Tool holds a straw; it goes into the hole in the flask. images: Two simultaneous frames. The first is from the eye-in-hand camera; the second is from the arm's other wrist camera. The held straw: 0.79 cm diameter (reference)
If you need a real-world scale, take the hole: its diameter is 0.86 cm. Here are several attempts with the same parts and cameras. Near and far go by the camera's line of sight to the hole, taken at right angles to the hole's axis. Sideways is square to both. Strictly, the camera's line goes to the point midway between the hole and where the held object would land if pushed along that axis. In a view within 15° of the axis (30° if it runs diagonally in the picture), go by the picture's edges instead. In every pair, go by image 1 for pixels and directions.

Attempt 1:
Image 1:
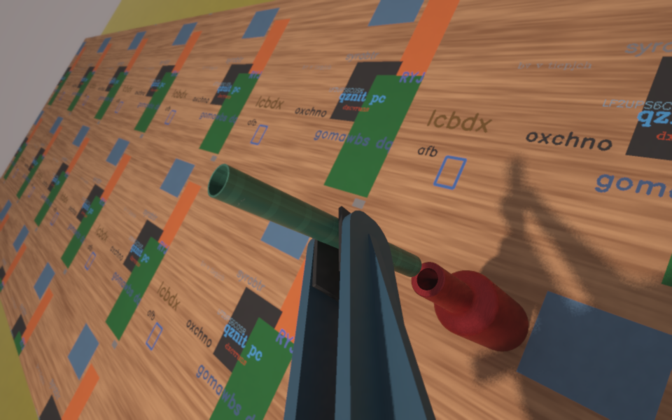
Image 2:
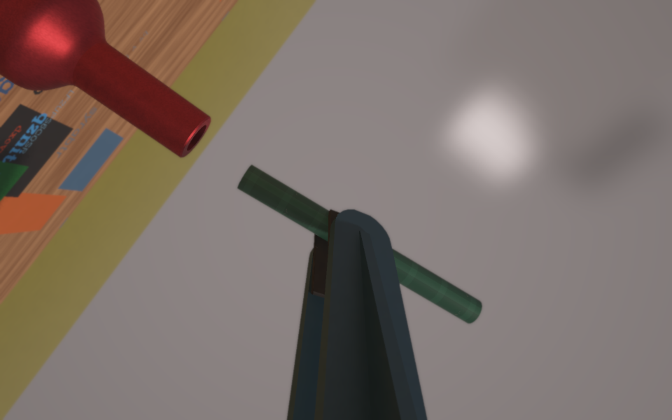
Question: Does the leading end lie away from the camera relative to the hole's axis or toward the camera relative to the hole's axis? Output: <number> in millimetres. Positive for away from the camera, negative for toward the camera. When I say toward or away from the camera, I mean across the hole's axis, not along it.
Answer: -1
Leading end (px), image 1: (411, 265)
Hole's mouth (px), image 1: (427, 279)
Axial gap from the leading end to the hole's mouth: 16 mm

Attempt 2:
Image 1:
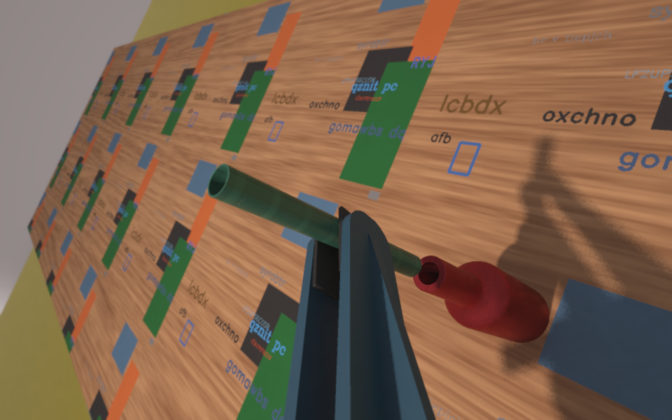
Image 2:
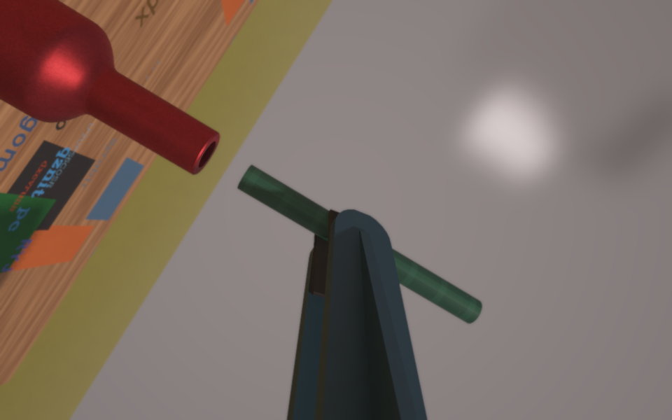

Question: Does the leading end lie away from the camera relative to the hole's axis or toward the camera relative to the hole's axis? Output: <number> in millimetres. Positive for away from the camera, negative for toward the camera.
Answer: 0
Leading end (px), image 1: (411, 265)
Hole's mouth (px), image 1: (428, 273)
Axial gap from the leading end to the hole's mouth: 12 mm
